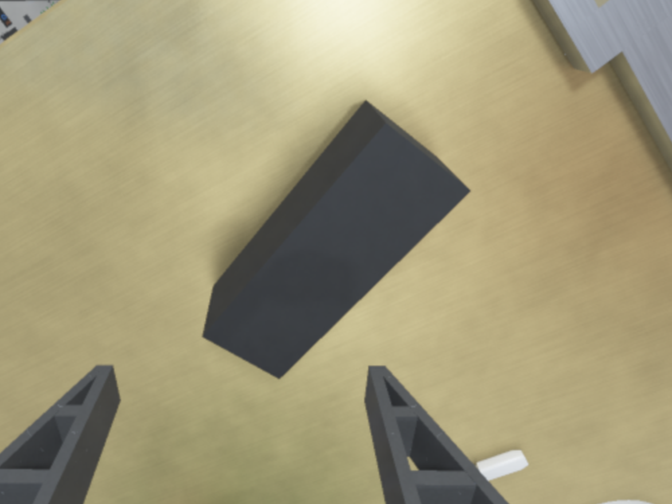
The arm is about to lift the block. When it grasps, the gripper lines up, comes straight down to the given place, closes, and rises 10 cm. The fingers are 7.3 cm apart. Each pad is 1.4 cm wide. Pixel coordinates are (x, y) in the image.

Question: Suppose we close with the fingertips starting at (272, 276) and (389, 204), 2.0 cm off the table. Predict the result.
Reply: A finger hits the block on the way in.
